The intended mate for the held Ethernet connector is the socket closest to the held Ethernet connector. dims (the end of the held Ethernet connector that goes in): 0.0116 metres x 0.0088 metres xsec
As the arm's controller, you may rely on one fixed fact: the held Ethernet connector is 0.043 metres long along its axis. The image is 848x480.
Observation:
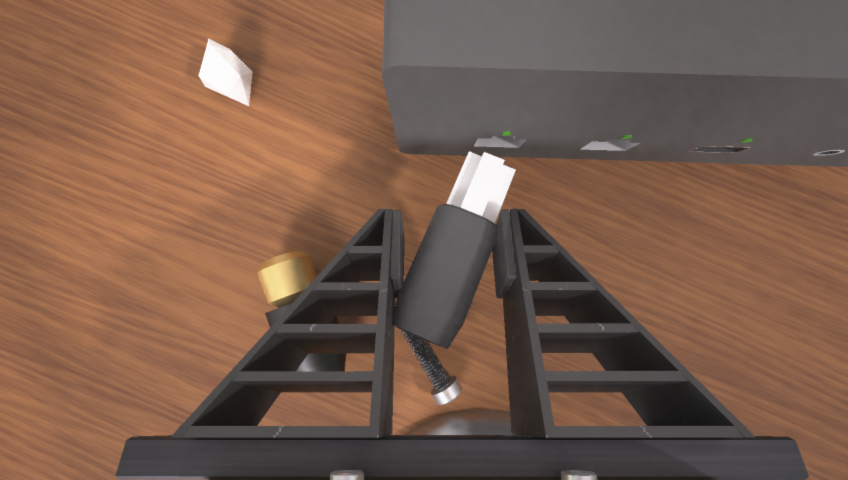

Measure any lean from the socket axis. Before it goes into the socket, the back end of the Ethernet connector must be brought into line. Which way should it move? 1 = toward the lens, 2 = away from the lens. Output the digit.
2
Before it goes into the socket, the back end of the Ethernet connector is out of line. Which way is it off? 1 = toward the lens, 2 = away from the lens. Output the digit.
1
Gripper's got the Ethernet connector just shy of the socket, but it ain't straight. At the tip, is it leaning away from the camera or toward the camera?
Away
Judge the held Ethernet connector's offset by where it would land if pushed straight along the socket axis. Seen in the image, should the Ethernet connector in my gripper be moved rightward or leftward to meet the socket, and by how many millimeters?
Rightward, 2.2 mm
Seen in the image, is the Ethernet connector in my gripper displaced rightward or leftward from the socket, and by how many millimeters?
Leftward, 2.2 mm
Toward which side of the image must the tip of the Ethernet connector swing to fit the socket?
Left
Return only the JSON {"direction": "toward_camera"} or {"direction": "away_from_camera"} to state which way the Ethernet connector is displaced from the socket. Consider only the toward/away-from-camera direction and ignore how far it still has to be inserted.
{"direction": "toward_camera"}
